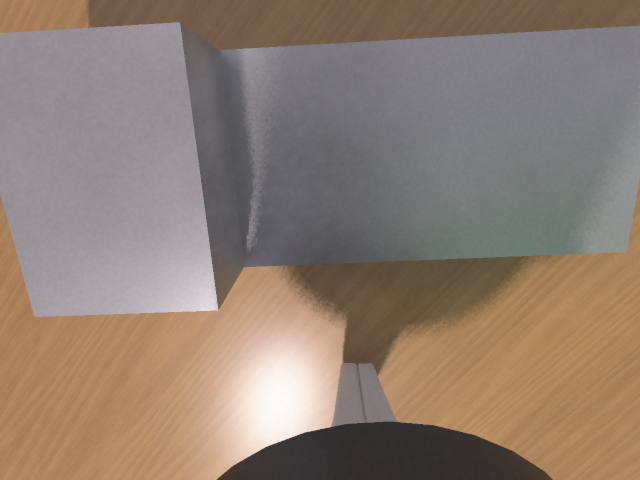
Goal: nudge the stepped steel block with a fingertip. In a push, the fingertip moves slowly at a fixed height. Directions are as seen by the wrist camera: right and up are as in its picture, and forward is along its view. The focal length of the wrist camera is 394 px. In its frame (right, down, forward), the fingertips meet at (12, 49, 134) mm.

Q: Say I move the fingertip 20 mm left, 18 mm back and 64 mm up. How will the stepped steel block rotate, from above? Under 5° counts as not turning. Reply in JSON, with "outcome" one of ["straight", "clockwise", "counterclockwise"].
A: {"outcome": "straight"}

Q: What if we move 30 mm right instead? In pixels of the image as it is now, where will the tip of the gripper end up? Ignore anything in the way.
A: (444, 383)

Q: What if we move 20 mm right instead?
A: (414, 383)
